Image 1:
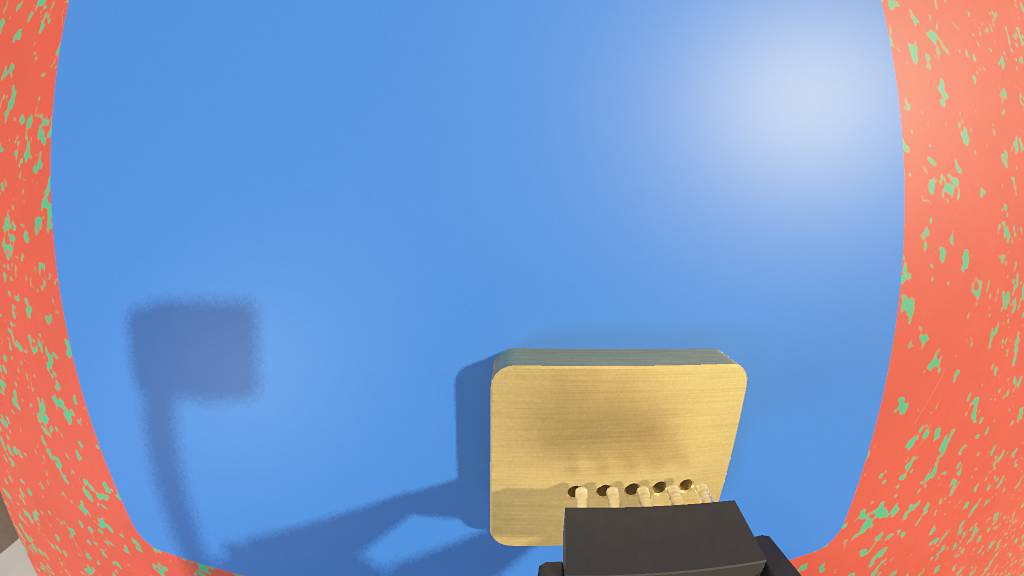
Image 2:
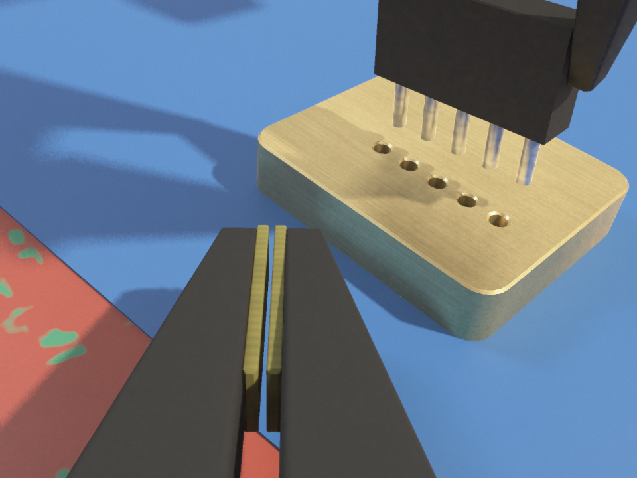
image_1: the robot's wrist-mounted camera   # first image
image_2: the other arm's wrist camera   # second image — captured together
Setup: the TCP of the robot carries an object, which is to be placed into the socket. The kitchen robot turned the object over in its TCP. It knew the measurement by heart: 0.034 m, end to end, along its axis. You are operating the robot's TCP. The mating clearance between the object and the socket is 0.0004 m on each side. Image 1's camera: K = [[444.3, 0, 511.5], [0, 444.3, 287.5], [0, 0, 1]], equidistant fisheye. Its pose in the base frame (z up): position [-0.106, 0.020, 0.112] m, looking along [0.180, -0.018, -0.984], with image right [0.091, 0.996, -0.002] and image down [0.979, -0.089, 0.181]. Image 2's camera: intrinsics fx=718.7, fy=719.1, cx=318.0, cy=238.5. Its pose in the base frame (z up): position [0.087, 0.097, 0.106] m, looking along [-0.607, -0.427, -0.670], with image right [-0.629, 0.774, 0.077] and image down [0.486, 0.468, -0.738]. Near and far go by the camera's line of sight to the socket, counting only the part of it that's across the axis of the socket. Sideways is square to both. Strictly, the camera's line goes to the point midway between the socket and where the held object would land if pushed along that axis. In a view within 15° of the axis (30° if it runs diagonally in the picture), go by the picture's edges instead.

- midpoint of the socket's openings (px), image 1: (632, 490)
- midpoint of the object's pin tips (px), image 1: (642, 490)
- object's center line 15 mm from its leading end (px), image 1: (652, 527)
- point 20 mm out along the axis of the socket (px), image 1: (651, 537)
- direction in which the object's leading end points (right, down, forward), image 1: [0.09, -0.18, 0.98]
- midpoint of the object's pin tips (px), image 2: (457, 151)
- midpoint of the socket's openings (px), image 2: (437, 181)
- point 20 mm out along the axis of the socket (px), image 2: (456, 101)
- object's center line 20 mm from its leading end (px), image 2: (471, 63)
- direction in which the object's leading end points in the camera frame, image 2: [-0.01, 0.78, 0.63]
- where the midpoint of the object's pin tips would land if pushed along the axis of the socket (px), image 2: (451, 174)
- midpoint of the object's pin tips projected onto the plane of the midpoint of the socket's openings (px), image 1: (636, 477)
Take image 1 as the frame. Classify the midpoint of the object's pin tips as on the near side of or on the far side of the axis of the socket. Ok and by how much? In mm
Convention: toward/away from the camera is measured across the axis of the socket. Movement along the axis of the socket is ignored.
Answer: 3.7 mm to the near side
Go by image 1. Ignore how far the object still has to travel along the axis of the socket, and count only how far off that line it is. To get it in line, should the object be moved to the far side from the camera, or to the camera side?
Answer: To the far side from the camera, 3.7 mm.
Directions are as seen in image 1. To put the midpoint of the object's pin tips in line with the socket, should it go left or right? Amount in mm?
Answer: 2.3 mm left
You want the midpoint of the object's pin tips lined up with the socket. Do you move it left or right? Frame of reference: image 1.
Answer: left
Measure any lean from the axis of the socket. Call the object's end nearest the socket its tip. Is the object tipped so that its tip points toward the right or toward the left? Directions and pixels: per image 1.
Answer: Its tip points toward the right.
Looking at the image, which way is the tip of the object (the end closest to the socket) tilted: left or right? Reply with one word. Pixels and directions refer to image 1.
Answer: right
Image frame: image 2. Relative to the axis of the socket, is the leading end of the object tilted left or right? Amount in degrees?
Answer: 5° right
